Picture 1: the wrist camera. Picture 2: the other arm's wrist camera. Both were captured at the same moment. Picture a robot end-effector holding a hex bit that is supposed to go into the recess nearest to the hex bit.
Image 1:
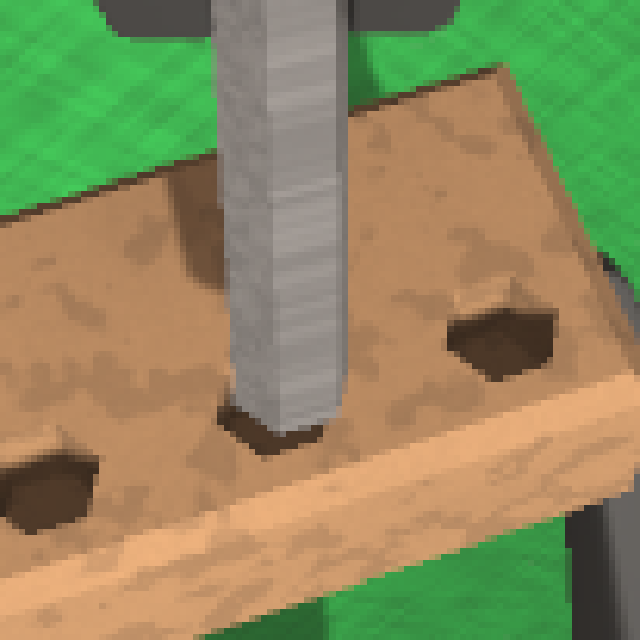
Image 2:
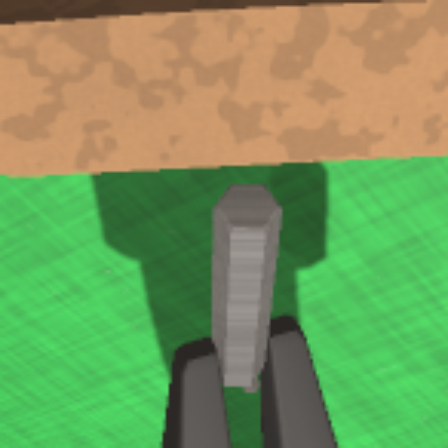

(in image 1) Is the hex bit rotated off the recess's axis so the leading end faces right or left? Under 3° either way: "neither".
neither
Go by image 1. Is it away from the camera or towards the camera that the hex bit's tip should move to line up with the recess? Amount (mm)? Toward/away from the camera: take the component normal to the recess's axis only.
away, 3.0 mm
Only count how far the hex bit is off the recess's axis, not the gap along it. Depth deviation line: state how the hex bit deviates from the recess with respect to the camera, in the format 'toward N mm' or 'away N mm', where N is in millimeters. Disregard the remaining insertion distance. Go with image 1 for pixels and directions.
toward 3.0 mm
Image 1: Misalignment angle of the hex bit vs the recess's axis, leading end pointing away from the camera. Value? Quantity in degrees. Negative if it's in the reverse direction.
-16
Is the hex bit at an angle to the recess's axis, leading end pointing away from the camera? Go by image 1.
no
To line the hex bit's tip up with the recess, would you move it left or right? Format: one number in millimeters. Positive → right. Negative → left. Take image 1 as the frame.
-1.1
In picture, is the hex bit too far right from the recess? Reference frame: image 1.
Yes
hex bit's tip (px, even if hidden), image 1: (291, 393)
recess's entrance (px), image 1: (274, 402)
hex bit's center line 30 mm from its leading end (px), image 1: (281, 41)
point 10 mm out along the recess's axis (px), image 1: (272, 340)
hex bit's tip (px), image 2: (248, 206)
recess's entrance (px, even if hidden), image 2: (245, 131)
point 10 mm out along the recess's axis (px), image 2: (250, 200)
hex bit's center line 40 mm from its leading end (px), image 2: (237, 363)
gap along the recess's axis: 8.1 mm
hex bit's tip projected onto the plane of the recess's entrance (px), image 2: (243, 148)
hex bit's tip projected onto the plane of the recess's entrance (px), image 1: (292, 441)
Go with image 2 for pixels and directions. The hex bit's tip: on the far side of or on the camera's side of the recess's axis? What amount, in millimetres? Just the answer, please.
camera's side, 3.2 mm
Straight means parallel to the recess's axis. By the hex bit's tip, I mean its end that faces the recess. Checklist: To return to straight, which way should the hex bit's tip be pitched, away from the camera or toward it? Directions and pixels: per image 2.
The tip should be pitched 16° away from the camera.
